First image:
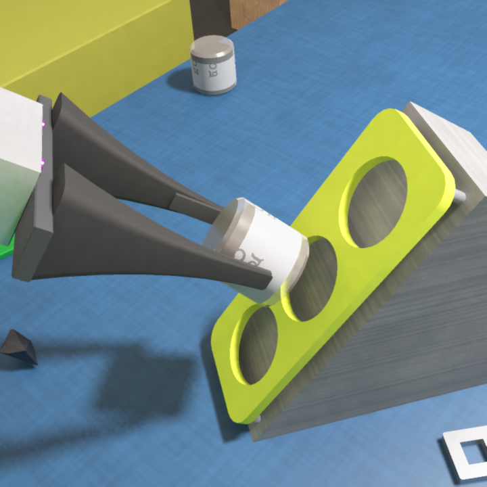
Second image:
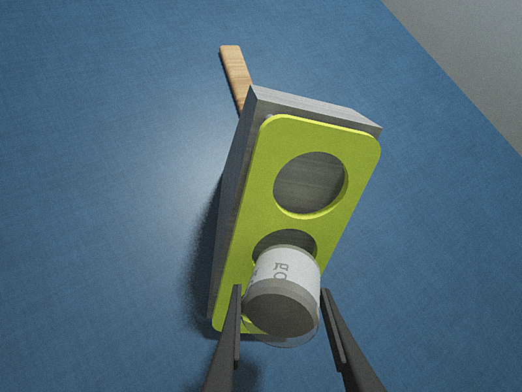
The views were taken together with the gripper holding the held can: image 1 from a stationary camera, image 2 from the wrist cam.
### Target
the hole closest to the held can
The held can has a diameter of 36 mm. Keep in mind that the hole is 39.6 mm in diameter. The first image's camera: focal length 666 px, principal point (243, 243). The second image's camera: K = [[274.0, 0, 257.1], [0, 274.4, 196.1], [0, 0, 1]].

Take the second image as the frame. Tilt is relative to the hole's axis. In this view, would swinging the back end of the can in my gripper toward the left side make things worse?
Yes
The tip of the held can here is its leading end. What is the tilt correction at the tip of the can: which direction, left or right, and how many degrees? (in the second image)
Left, 16°
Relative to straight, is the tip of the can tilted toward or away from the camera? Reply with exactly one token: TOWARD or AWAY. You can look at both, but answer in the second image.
AWAY
